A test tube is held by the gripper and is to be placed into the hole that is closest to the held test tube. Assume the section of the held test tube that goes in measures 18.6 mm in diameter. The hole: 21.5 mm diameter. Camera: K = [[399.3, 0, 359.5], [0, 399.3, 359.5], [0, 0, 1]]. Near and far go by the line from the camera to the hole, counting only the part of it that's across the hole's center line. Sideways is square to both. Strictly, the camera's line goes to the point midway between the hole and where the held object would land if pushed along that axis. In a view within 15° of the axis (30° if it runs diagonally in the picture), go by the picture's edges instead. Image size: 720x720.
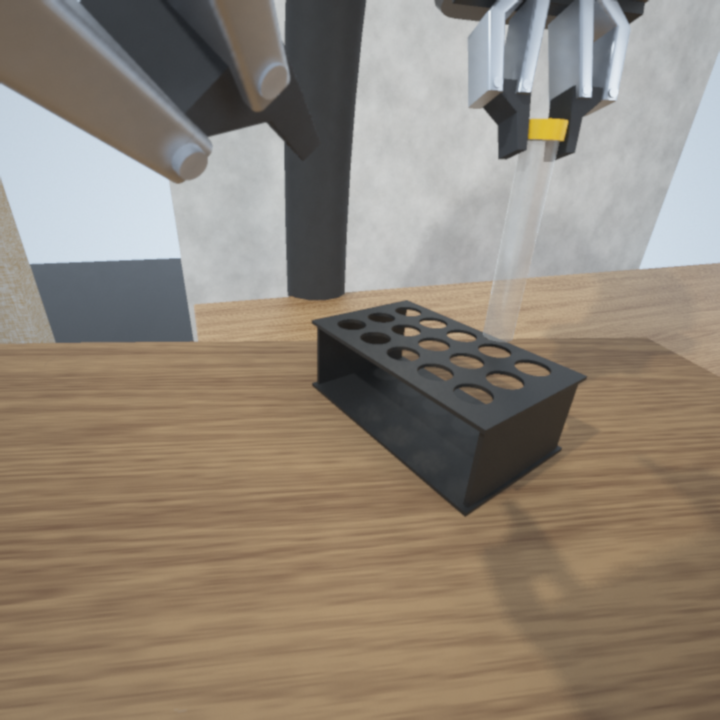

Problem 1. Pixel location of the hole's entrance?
[494, 350]

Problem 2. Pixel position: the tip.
[497, 337]

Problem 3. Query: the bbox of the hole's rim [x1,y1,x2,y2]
[477, 343, 511, 357]

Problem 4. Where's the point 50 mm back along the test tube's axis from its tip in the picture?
[514, 260]

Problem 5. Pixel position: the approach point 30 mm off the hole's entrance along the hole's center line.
[504, 307]

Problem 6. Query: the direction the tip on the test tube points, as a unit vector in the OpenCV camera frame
[-0.04, 0.89, 0.46]

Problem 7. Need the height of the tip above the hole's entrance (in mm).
9.3 mm

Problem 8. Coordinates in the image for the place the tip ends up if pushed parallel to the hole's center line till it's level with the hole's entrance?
[494, 350]

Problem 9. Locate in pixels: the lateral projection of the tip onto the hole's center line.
[497, 337]

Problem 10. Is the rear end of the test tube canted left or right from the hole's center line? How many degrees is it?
0 degrees

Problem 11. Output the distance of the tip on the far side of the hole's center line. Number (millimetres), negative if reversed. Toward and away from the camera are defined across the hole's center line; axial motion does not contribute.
-0.1

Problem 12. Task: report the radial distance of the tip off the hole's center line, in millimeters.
0.1 mm
